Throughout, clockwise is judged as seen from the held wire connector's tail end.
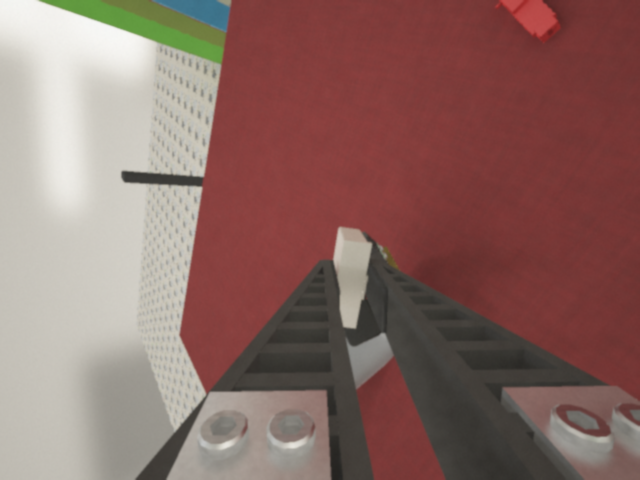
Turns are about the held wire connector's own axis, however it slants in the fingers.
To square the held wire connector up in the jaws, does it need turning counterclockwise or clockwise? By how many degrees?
counterclockwise, 9°
